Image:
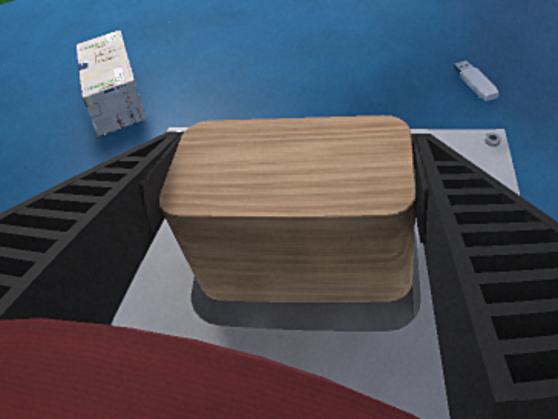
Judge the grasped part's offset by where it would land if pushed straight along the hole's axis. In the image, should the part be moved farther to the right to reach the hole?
No
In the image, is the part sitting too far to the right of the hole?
Yes
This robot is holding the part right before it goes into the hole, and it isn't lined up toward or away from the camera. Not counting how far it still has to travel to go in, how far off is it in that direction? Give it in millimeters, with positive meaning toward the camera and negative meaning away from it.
-2.8 mm
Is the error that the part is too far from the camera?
Yes
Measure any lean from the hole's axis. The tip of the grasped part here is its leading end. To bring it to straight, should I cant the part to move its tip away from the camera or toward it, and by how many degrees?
Tip away from the camera, 7°
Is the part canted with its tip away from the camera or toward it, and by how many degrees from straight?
Tip toward the camera, 7°
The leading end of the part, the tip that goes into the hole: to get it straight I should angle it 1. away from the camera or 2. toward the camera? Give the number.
1
